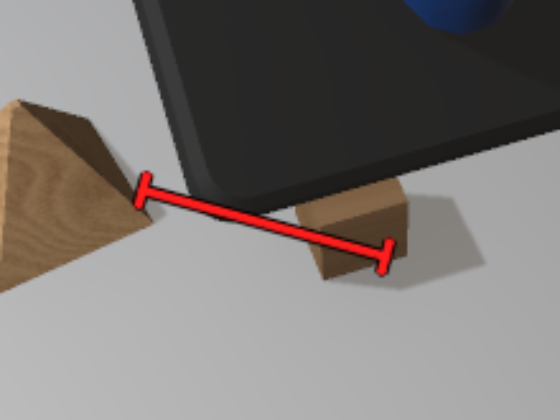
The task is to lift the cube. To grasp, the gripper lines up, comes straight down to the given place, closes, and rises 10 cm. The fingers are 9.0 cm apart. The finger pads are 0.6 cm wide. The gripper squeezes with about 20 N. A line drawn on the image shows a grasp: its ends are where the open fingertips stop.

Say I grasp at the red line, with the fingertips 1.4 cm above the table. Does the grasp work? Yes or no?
No
